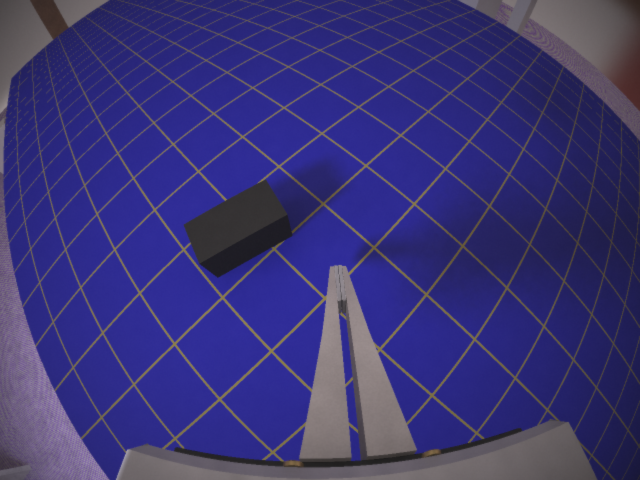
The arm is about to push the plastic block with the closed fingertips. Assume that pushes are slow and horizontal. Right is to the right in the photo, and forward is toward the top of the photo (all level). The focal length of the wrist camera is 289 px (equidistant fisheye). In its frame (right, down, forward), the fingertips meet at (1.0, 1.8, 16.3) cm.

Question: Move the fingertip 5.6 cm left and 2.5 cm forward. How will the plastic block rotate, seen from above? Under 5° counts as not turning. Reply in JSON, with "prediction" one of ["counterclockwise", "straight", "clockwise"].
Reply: {"prediction": "counterclockwise"}
